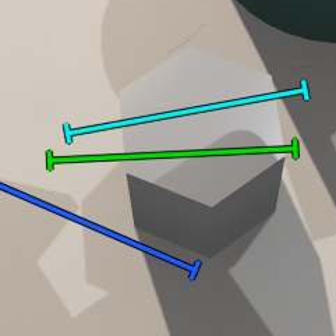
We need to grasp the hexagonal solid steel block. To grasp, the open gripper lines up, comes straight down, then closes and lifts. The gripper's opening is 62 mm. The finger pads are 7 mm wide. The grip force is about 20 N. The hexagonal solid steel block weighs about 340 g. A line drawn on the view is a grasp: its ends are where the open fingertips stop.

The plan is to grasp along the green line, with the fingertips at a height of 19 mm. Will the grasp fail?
No.
